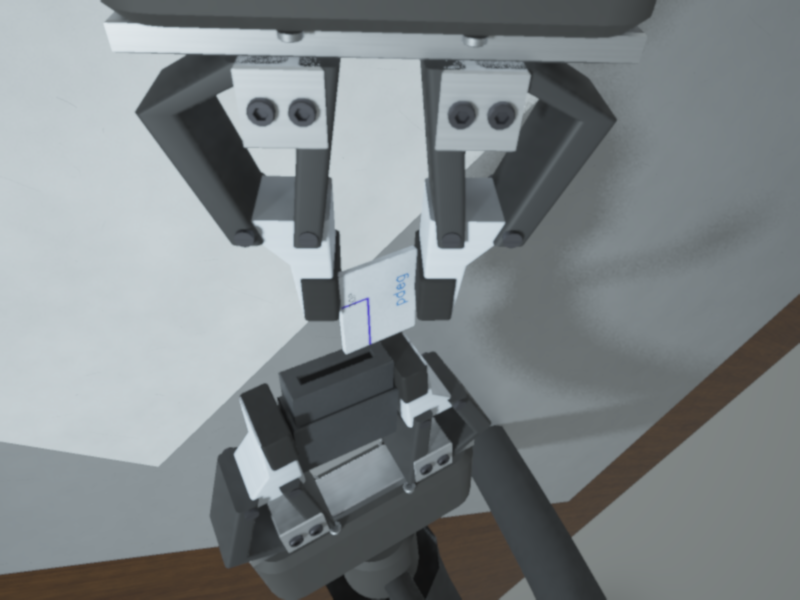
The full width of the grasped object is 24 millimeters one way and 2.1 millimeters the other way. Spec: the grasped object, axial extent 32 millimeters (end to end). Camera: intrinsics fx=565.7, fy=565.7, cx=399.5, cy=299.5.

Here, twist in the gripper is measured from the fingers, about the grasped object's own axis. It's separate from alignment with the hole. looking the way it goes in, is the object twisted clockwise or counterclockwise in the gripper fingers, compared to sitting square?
counterclockwise
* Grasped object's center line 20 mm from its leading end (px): [377, 292]
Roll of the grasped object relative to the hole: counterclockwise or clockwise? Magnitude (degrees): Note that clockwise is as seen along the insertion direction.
1° counterclockwise
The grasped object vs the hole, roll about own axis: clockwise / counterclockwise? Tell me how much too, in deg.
1° counterclockwise
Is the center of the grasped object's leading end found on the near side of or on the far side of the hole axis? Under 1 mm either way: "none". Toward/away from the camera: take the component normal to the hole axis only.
Far side
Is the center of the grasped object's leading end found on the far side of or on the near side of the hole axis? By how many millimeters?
3.6 mm to the far side
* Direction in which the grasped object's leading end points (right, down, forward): [-0.01, 0.70, 0.71]
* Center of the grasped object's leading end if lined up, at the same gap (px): [335, 347]
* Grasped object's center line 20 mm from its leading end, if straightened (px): [380, 291]
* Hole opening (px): [336, 366]
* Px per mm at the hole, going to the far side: 2.5
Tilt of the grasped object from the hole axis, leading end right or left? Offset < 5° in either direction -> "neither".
neither
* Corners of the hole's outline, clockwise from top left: [298, 377], [369, 350], [373, 355], [301, 383]
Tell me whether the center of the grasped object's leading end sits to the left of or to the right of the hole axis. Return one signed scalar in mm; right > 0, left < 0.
13.6
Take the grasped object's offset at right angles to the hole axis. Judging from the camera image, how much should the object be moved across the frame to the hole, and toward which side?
13.6 mm toward the left
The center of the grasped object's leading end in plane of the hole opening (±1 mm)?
No
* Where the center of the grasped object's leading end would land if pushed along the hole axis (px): [379, 356]
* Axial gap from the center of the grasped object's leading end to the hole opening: 9.2 mm
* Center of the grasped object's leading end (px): [379, 337]
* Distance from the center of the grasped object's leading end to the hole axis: 14.1 mm
